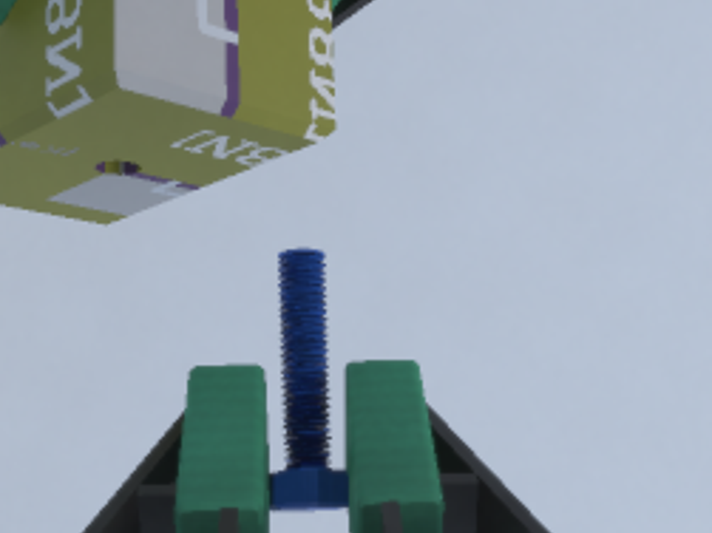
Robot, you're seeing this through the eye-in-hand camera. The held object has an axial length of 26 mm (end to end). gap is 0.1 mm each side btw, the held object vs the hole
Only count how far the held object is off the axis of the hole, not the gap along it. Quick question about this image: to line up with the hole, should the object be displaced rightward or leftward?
It should be displaced leftward.
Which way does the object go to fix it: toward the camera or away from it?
Away from the camera, 17.7 mm.
